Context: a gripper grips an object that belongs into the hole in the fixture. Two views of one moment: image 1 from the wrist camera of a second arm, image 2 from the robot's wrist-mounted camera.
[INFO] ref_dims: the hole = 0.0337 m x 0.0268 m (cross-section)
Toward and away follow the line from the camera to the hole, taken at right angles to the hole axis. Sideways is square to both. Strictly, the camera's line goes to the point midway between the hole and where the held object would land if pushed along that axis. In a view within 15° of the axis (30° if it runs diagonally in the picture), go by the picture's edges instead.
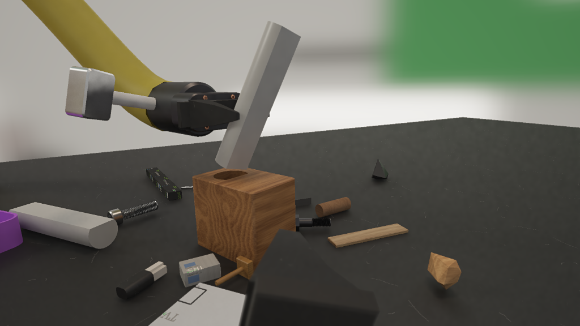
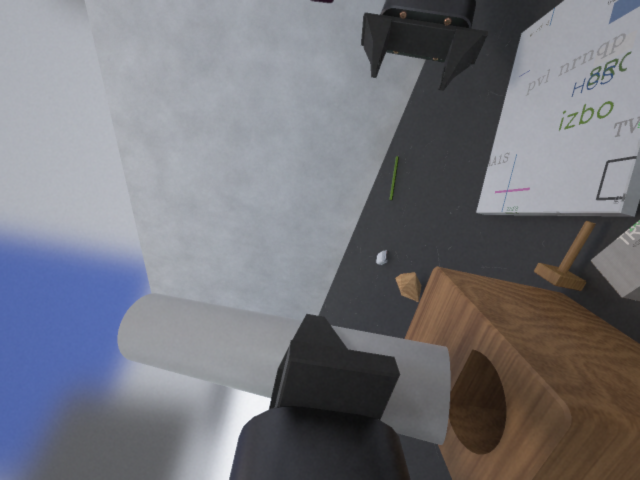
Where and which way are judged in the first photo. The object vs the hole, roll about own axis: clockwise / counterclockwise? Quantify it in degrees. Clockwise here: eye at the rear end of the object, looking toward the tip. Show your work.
Across its tip, its midline runs from (218, 163) to (243, 165)
Matched to the hole, that would run from (218, 164) to (242, 165)
So it's rolled about 2° clockwise
Answer: clockwise, 2 deg
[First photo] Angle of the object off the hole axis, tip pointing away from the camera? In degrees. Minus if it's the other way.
+7
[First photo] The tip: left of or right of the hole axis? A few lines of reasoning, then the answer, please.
Tip at (231, 164), hole at (230, 175)
Gap along the axis ≈ 10.5 mm
Pushed straight in, it lands at (231, 175)
Its miss has a component of 1.0 px right
Scale that way ≈ 1.03 px/mm
Offset = 1.0 / 1.03 = 1.0 mm
Answer: right
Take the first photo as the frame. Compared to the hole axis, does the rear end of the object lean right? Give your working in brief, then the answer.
Tip at (231, 164)
50 mm back along its center line: (249, 117)
If it were straight, that would be at (228, 113)
The difference has a component of 21.2 px right
At about 1.08 px/mm, that's 21.2 / 1.08 = 19.6 mm
Its rear end leans asin(19.6 / 50) = 23° that way, so its tip points left
Answer: yes
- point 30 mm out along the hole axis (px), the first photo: (229, 144)
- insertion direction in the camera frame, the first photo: [0.02, 0.97, 0.23]
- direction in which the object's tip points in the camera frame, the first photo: [-0.39, 0.88, 0.25]
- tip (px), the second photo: (443, 392)
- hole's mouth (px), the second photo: (471, 397)
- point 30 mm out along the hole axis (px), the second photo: (393, 385)
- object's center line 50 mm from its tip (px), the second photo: (312, 363)
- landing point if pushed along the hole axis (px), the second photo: (469, 397)
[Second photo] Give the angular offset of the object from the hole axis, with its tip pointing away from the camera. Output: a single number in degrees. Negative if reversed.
-24
